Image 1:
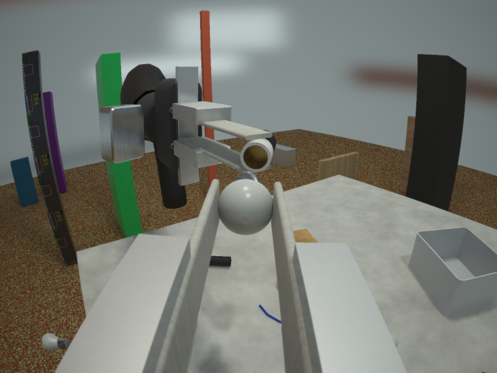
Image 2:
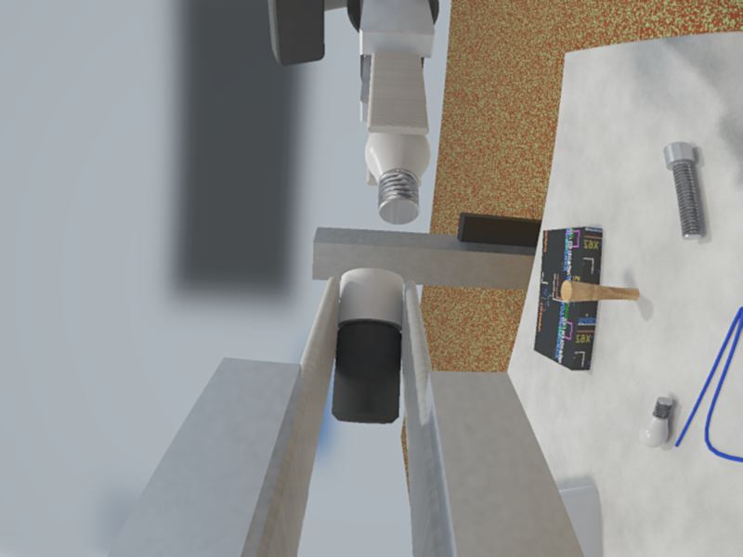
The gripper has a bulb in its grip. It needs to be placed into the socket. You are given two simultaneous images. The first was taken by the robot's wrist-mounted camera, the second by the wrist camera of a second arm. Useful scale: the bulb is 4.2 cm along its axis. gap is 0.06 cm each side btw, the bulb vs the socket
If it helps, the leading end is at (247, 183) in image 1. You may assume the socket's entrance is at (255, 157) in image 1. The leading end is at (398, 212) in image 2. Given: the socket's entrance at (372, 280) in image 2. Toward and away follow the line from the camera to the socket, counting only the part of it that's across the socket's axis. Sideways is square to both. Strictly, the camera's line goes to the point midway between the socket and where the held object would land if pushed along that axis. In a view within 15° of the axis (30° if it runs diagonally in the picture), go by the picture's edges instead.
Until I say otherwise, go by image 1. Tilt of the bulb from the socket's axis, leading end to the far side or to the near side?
far side

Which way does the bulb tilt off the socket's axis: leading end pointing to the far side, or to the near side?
far side

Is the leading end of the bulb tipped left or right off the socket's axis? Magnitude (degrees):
7.7° left

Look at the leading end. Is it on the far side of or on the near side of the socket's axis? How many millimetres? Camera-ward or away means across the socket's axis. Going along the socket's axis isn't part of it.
7.0 mm to the far side

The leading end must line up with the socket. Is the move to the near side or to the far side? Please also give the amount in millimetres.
7.0 mm to the near side
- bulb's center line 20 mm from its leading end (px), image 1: (246, 198)
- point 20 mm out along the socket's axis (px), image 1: (250, 167)
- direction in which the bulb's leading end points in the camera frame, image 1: [0.02, -0.37, 0.93]
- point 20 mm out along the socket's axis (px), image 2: (375, 223)
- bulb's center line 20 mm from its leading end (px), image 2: (398, 170)
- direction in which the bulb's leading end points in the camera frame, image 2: [-0.03, 0.85, -0.52]
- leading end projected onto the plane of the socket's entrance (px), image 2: (396, 281)
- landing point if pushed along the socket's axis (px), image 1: (254, 168)
